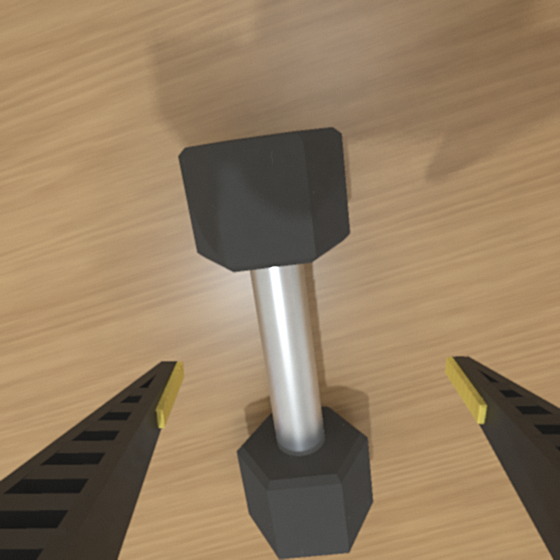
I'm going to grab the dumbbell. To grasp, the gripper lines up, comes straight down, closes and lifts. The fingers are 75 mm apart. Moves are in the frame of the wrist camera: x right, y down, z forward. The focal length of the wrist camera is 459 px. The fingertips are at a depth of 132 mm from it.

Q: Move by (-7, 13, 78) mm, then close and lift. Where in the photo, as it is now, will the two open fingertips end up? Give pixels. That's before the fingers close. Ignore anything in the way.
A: (205, 364) and (368, 362)

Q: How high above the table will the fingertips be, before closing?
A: 36 mm

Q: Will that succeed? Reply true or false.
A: false

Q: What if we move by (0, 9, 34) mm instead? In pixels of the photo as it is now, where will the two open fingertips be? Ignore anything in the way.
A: (203, 374) and (411, 371)

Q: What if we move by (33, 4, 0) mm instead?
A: (297, 382) and (559, 378)
